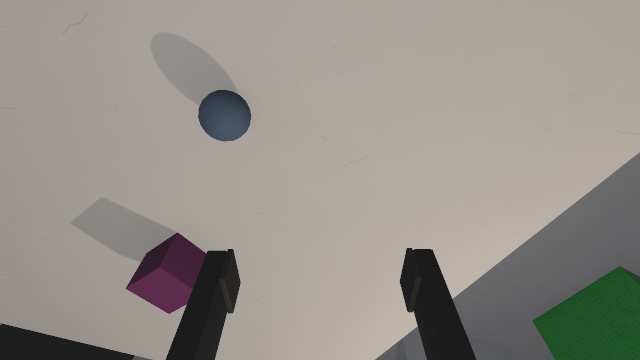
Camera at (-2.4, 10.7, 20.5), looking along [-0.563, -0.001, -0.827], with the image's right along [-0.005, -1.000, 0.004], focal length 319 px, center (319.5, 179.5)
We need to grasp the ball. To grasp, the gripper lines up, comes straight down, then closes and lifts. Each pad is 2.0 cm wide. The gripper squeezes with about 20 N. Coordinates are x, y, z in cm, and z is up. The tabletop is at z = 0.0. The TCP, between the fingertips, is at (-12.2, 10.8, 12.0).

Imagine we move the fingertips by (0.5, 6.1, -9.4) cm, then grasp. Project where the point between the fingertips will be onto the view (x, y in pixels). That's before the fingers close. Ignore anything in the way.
(222, 142)

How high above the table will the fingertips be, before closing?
2.5 cm

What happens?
It slips out of the fingers as they lift.

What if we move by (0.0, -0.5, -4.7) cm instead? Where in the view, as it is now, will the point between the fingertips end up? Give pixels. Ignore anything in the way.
(329, 193)

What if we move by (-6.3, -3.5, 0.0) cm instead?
(389, 349)
